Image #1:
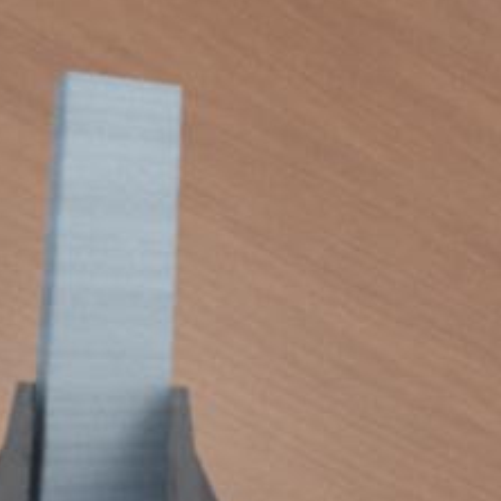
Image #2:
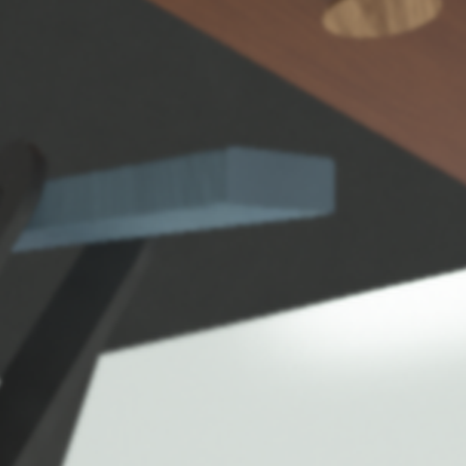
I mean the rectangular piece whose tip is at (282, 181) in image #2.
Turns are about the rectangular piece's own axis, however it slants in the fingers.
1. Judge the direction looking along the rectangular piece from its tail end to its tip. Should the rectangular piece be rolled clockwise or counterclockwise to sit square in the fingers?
Counterclockwise
